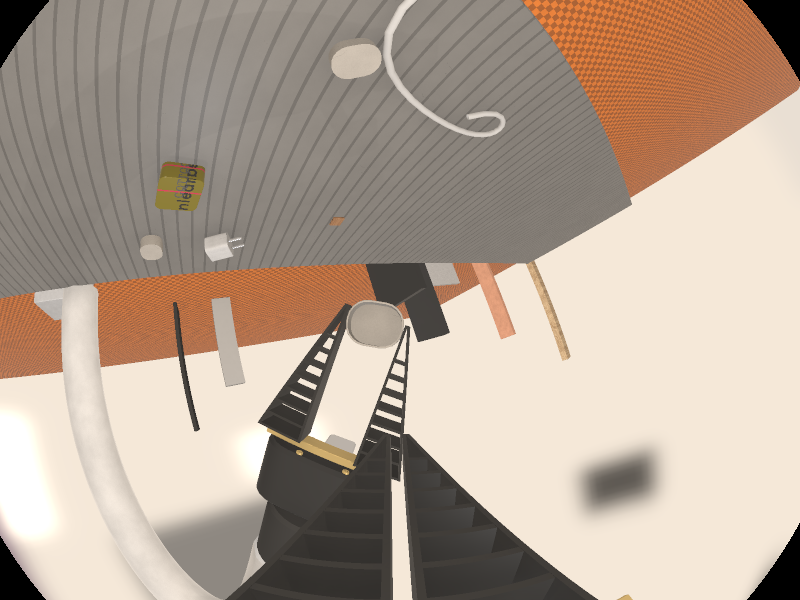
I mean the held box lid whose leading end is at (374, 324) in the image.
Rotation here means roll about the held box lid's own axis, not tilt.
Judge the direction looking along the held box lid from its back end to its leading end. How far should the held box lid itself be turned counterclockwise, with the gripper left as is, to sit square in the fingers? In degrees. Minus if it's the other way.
11
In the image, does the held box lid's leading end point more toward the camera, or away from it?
Toward
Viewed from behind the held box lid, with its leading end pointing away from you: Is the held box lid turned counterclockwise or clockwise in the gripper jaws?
Clockwise
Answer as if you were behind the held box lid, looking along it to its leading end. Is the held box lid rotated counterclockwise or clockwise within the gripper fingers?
Clockwise
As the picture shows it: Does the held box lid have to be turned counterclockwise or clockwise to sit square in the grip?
Clockwise
